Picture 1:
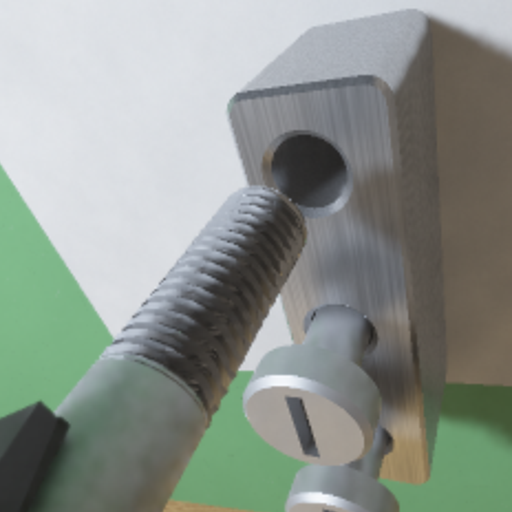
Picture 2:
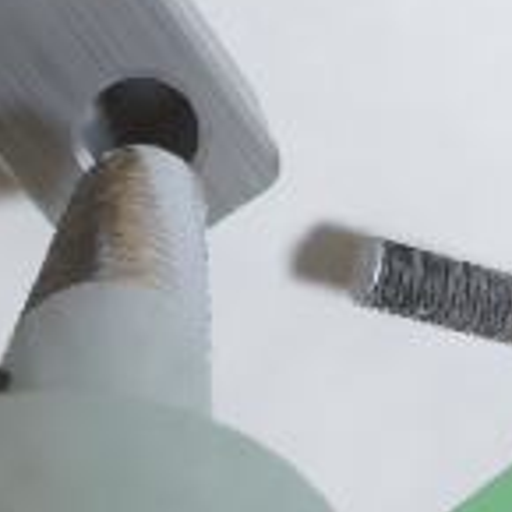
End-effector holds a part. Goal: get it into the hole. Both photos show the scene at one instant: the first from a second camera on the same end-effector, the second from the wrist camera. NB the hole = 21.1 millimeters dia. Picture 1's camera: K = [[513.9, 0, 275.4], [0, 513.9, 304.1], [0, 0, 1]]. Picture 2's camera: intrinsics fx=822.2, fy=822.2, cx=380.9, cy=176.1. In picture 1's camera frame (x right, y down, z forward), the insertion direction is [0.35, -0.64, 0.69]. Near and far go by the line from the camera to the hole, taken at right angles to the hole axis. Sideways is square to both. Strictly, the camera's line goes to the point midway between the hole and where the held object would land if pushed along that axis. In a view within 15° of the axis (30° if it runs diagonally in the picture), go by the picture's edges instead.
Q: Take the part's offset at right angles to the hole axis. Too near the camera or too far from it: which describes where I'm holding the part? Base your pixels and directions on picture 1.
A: Too near the camera.
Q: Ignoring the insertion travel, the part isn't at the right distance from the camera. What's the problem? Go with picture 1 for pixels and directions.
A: It's too close to the camera.
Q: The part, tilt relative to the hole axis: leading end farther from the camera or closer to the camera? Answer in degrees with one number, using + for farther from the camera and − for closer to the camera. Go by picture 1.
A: 0
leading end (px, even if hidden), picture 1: (265, 224)
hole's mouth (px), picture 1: (306, 176)
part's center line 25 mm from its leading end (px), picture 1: (217, 297)
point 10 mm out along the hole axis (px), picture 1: (293, 195)
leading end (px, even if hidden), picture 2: (141, 204)
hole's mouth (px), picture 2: (142, 135)
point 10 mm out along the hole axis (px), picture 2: (139, 149)
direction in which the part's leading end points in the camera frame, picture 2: [-0.21, -0.30, 0.93]
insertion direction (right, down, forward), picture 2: [-0.22, -0.29, 0.93]
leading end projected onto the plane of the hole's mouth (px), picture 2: (149, 153)
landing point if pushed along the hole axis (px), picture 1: (307, 163)
